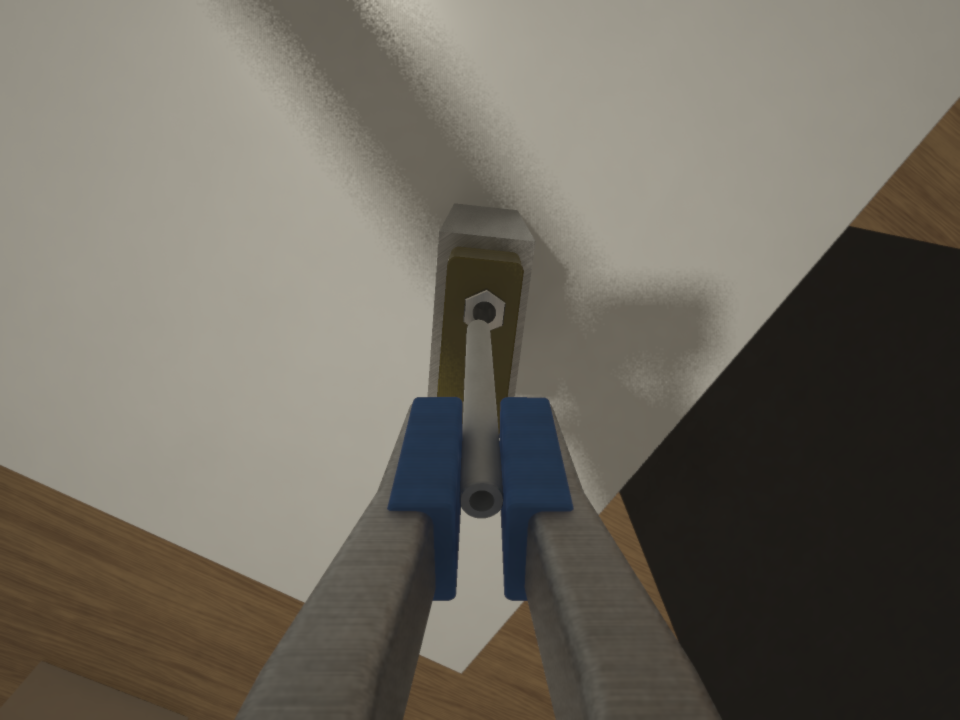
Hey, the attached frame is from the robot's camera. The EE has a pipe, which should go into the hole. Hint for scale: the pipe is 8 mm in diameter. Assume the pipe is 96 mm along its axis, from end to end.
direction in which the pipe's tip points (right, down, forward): [-0.03, -0.36, 0.93]
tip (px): (478, 330)
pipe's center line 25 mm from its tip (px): (478, 356)
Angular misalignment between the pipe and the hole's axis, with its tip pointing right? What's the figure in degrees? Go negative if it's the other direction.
-1
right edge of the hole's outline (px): (496, 313)
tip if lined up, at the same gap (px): (484, 320)
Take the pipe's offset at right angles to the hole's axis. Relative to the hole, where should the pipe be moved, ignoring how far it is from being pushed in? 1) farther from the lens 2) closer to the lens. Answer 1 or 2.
2
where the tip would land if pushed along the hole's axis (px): (478, 322)
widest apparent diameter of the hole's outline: 24 px
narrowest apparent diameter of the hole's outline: 23 px
